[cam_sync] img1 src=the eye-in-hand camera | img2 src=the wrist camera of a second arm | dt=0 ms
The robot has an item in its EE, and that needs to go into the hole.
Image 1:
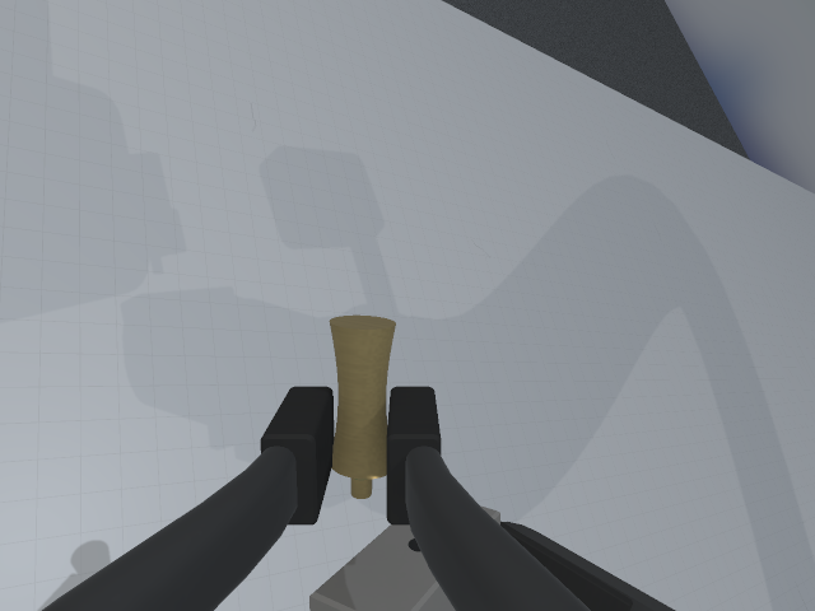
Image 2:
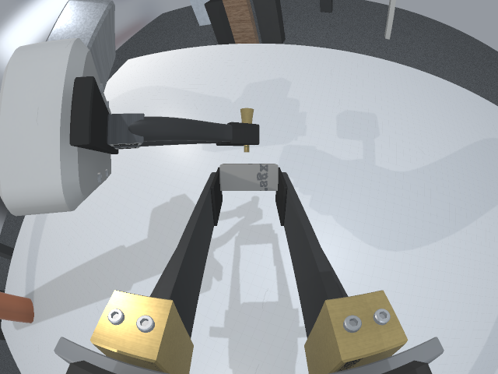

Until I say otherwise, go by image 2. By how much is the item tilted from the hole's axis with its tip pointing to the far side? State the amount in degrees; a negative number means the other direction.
1

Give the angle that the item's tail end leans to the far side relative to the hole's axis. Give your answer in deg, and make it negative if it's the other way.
-1

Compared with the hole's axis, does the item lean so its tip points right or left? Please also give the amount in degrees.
Left, 1 deg

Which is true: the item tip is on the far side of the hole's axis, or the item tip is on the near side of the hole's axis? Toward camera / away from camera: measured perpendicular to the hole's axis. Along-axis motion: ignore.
Far side

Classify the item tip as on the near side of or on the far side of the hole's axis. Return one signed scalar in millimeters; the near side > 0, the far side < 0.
-9.9

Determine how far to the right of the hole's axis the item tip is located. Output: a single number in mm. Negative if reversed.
-2.5
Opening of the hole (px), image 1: (420, 544)
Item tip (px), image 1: (361, 494)
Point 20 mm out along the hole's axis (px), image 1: (420, 429)
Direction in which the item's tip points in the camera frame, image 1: [-0.02, 0.98, 0.20]
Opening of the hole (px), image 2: (250, 163)
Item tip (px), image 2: (246, 152)
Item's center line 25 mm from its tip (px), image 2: (247, 115)
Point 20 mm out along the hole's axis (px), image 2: (250, 132)
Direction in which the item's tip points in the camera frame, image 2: [-0.01, 0.99, 0.17]
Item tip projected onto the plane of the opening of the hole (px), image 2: (246, 163)
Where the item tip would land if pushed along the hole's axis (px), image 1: (362, 534)
